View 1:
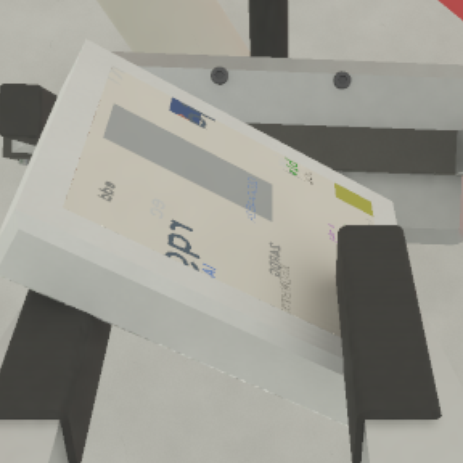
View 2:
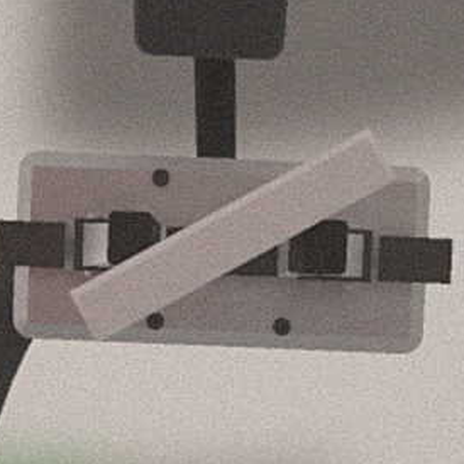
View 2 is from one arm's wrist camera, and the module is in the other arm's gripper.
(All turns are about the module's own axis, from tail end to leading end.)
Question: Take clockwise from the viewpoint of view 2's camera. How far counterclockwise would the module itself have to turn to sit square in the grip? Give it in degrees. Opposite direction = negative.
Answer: -31
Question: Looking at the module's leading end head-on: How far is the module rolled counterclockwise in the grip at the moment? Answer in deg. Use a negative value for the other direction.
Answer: 31
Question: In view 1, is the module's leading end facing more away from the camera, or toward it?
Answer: Away
